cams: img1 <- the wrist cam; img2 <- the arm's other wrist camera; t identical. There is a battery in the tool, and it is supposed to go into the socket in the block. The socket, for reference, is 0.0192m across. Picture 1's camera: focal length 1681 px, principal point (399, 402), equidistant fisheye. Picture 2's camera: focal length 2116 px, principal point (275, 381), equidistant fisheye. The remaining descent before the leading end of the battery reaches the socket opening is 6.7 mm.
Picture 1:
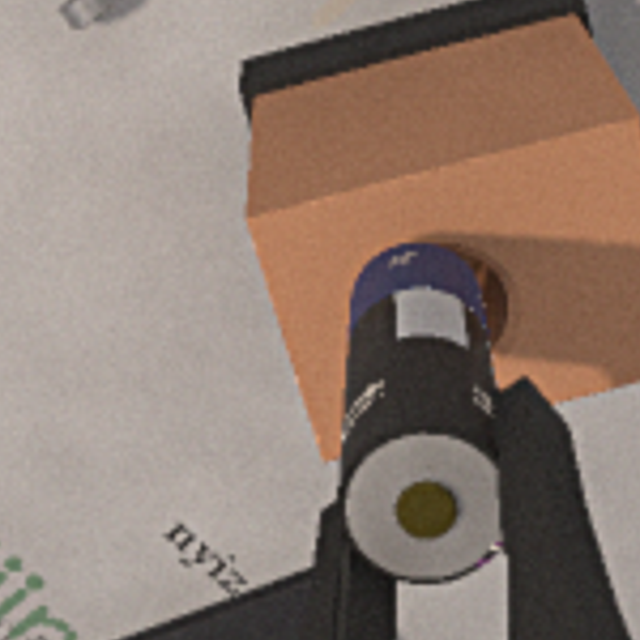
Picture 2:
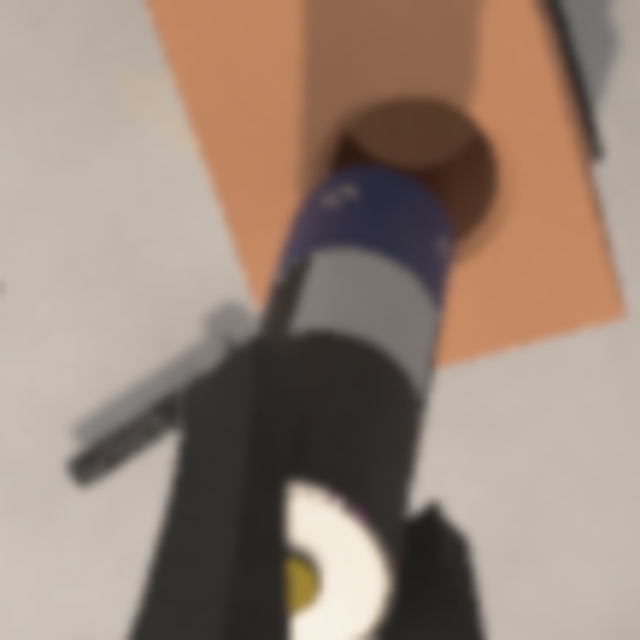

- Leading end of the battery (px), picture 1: (416, 304)
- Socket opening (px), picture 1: (443, 316)
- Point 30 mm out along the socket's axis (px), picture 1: (463, 413)
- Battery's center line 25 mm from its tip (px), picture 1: (419, 369)
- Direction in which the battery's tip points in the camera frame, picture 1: [-0.01, -0.37, 0.93]
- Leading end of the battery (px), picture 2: (371, 243)
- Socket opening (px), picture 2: (414, 182)
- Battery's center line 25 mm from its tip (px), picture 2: (344, 350)
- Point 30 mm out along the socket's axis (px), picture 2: (415, 288)
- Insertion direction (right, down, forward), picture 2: [0.06, -0.43, 0.90]
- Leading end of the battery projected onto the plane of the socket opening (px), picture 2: (372, 220)
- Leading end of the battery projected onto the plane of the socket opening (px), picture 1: (413, 285)
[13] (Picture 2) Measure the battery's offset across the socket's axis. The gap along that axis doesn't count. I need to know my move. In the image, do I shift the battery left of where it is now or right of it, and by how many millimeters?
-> Right of it, 5 mm
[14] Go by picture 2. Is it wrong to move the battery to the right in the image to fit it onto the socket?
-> No
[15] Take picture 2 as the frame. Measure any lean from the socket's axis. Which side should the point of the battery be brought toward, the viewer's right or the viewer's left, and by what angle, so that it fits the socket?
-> The viewer's left, 5°
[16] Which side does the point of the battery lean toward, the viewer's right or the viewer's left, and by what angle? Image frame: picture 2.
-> The viewer's right, 5°
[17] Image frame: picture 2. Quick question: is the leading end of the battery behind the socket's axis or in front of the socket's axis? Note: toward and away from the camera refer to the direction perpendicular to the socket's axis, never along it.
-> Behind
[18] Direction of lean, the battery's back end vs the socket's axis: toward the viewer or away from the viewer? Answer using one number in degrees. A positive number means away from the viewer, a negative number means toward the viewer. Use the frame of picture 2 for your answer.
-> 3
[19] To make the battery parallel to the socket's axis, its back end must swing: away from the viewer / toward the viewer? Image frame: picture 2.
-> Toward
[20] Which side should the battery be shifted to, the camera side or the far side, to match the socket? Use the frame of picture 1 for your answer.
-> The far side, 6 mm.
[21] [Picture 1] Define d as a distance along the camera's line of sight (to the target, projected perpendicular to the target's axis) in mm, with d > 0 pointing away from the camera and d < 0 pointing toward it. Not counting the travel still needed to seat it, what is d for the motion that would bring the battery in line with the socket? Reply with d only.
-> 6
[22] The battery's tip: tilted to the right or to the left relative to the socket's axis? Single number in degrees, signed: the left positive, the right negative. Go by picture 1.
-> -2
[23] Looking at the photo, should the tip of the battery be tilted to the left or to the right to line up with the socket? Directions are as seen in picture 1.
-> To the left.
